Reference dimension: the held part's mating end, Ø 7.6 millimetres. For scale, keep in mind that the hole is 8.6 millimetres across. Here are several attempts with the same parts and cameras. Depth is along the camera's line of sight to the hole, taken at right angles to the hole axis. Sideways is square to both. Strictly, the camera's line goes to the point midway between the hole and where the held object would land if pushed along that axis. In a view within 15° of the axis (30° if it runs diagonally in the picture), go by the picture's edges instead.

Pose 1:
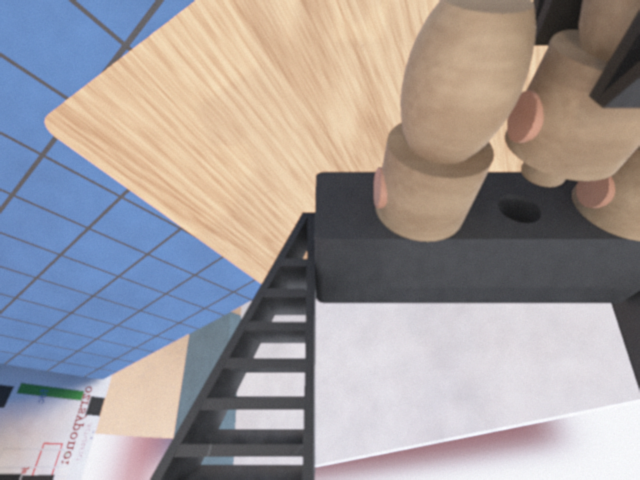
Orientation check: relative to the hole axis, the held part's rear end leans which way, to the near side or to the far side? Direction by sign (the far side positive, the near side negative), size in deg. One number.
0.2
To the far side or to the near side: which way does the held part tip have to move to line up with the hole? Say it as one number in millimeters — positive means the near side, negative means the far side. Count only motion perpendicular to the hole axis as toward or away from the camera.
0
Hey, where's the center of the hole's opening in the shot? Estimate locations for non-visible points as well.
(518, 208)
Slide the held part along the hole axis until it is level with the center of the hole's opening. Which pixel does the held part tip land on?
(518, 208)
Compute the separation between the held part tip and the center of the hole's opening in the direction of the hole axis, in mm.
9 mm

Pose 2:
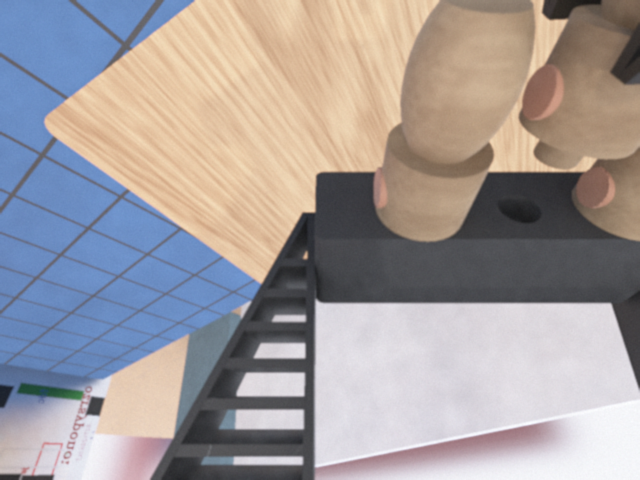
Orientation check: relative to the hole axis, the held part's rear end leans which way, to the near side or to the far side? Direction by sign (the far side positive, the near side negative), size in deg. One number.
3.1
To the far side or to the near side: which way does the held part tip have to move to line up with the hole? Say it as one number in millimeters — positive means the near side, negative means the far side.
2
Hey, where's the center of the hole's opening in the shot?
(518, 208)
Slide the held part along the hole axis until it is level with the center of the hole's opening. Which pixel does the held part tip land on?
(522, 204)
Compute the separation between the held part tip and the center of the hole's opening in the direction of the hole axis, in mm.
12 mm

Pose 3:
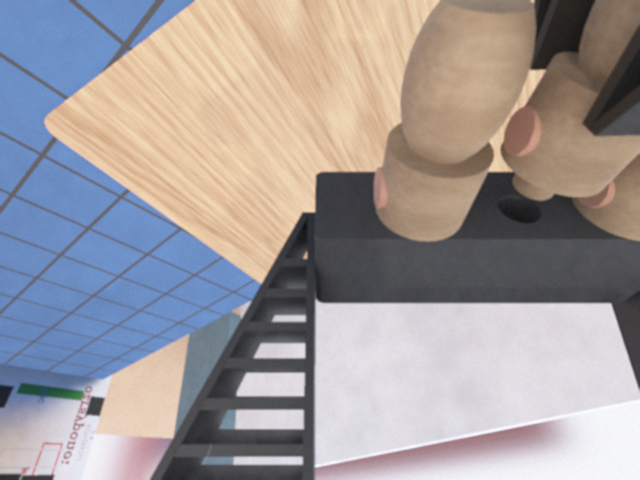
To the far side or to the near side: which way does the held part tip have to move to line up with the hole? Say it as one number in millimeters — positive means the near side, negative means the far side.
0
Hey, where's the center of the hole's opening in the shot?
(518, 208)
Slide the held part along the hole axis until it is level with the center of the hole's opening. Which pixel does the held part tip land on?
(517, 208)
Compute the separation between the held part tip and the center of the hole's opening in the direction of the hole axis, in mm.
6 mm
